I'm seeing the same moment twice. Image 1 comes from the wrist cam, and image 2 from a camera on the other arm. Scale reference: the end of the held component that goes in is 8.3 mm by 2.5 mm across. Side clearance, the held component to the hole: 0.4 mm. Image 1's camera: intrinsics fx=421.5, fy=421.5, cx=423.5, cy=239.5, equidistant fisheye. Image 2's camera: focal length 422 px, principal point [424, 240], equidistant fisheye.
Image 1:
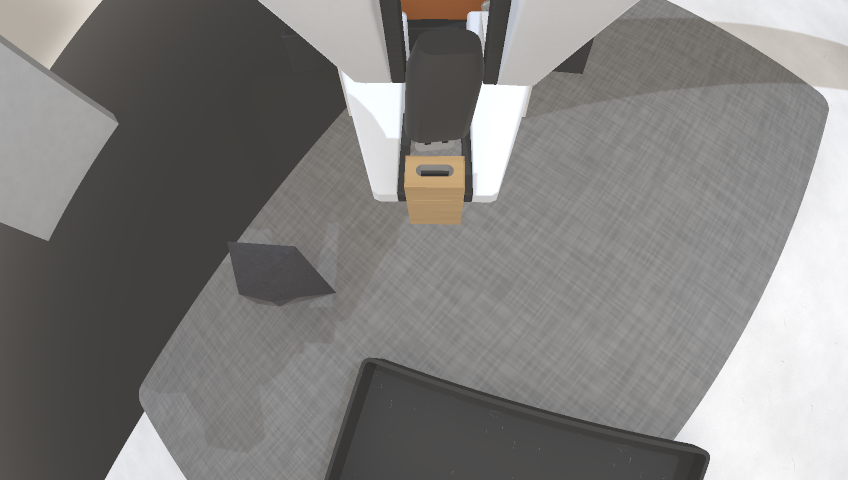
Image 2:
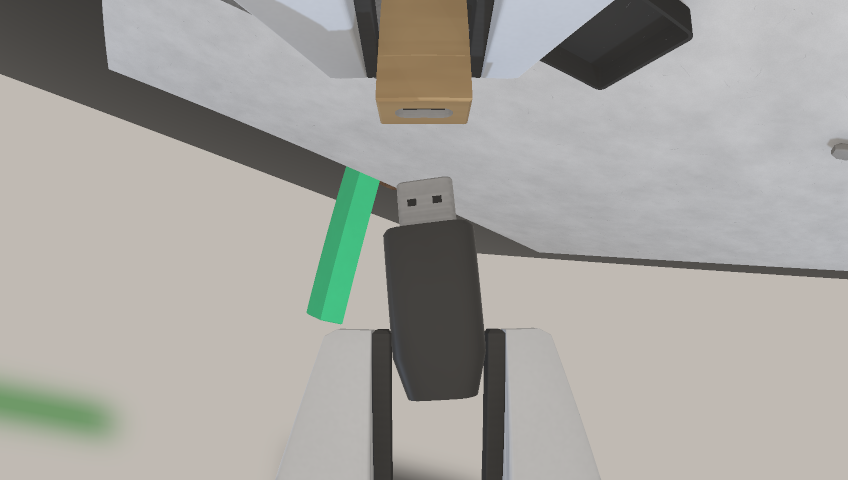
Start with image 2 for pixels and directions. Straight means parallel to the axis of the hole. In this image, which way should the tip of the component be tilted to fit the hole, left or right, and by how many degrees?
Right, 5 degrees
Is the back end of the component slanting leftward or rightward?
It slants rightward.
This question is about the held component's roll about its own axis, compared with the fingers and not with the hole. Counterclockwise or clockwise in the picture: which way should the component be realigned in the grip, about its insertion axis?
clockwise
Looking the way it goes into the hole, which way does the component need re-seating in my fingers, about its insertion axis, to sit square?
Clockwise
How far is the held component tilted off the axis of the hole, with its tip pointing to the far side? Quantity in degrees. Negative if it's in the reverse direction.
0
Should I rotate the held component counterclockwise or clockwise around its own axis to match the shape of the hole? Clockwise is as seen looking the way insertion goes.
Clockwise
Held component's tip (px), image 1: [434, 145]
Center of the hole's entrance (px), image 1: [434, 170]
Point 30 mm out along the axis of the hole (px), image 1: [433, 90]
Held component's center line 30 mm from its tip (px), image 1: [448, 46]
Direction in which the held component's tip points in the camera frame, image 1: [-0.05, 0.32, 0.95]
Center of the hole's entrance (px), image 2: [423, 113]
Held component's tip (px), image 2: [424, 181]
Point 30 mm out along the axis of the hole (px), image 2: [423, 310]
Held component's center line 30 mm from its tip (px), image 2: [442, 389]
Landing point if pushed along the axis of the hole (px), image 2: [424, 113]
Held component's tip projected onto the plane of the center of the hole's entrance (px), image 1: [434, 170]
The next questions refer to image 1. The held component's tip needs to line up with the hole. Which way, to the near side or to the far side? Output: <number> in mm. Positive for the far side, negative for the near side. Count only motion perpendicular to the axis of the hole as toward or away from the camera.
0.0
